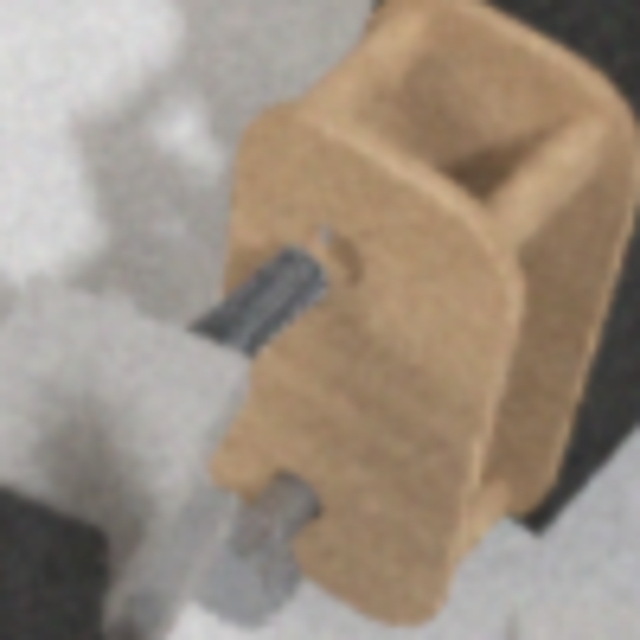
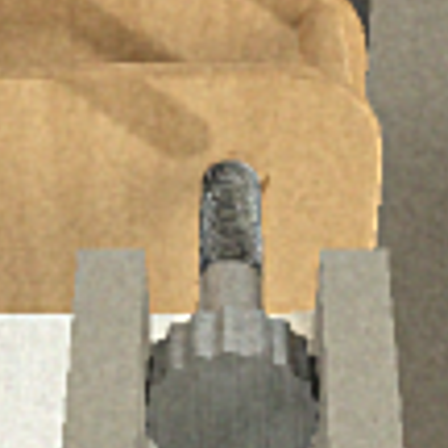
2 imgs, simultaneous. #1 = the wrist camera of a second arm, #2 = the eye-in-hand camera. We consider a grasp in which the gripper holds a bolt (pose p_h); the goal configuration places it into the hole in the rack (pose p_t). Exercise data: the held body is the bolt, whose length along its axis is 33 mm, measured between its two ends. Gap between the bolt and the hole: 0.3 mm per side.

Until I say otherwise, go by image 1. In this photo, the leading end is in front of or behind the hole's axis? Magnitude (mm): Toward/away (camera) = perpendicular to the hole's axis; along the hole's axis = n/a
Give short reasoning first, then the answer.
Image 1: leading end at (305, 269), hole at (334, 255)
Image 2: leading end at (230, 183), hole at (236, 177)
Let g be the gap along the axis, d the offset away from image 1's camera, and s the offset downward in image 1
s ≈ -0.9 mm
In image 1 it looks 2.8 mm out along the axis: 0.82 g + 0.58 d = 2.8
In image 2 it looks -0.7 mm across the axis (right is positive): -0.91 d - 0.42 s = -0.7
Solving: g = 2.6 mm, d = 1.2 mm
Answer: 1.2 mm behind
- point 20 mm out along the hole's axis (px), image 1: (199, 385)
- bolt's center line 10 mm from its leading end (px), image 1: (235, 331)
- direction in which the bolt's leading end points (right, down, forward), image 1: [0.66, -0.63, 0.41]
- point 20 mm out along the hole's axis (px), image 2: (237, 309)
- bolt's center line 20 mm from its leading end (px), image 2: (231, 311)
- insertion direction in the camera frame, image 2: [0.00, -0.66, 0.75]
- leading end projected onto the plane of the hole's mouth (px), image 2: (230, 167)
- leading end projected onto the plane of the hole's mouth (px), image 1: (322, 253)
